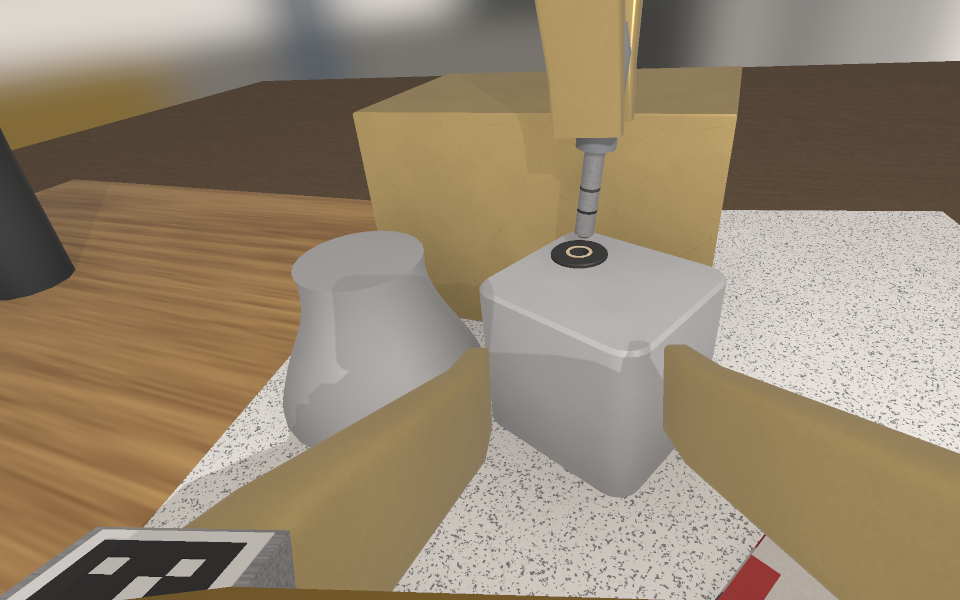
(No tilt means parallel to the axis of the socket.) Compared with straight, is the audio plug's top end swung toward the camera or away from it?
The top end is swung toward the camera.

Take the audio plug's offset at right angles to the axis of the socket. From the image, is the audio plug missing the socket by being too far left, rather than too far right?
No

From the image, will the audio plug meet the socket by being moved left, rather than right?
Yes

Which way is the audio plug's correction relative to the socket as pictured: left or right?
Left

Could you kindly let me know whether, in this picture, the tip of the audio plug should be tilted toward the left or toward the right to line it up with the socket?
The tip should be tilted toward the right.

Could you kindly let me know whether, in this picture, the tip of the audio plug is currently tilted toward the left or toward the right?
The tip is tilted toward the left.
